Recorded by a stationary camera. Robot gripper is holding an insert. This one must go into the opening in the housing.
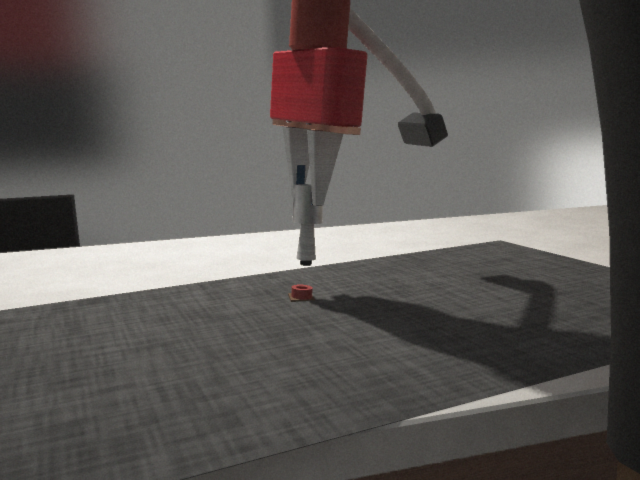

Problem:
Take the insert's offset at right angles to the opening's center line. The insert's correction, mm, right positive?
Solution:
-2.3 mm
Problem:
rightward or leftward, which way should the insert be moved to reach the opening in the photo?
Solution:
leftward
